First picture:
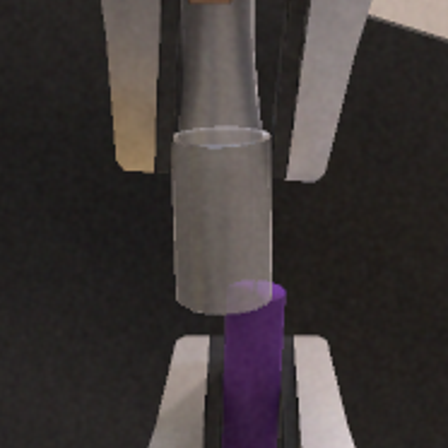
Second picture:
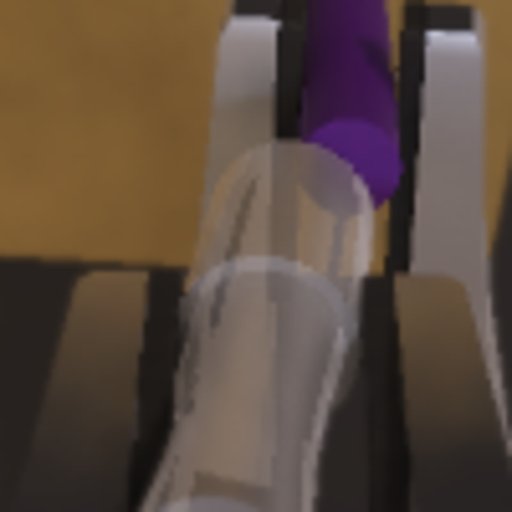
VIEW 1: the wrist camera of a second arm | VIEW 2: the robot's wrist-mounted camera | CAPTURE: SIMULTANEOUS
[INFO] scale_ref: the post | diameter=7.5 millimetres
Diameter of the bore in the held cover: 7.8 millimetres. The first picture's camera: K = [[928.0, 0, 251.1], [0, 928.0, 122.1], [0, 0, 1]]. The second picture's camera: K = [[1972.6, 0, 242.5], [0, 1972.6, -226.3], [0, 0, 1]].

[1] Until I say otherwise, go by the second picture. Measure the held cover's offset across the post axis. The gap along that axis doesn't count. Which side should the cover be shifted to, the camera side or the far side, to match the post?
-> The camera side, 3.7 mm.
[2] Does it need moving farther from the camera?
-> No.
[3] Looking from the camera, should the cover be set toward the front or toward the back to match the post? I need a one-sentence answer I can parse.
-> It should be set toward the front.
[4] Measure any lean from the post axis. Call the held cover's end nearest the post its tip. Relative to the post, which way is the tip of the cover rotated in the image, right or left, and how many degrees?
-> Right, 4 degrees
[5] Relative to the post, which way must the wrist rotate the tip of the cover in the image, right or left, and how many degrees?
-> Left, 4 degrees
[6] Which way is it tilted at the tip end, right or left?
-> right
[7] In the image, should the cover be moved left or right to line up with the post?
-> Right
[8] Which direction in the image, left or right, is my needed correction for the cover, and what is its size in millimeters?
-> Right, 4.1 mm
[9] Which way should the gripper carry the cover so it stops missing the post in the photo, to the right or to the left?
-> It should carry it to the right.
